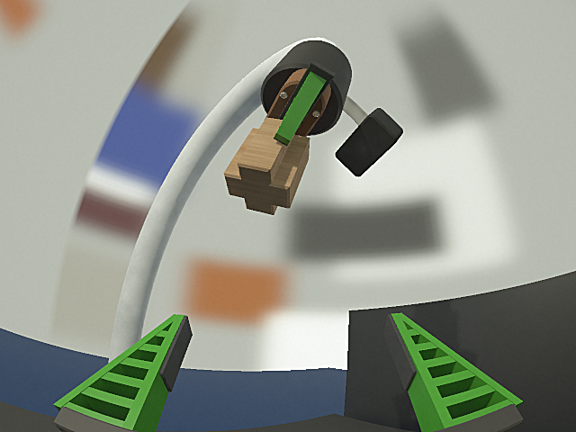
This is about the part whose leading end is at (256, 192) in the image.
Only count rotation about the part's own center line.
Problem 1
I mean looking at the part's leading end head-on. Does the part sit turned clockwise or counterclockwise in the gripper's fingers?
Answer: Counterclockwise
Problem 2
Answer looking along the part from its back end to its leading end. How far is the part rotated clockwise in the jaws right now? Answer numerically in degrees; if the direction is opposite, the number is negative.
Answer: 26
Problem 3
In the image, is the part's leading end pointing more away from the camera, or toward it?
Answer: Toward
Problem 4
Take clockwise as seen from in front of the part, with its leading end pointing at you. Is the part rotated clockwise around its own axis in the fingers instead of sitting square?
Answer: No
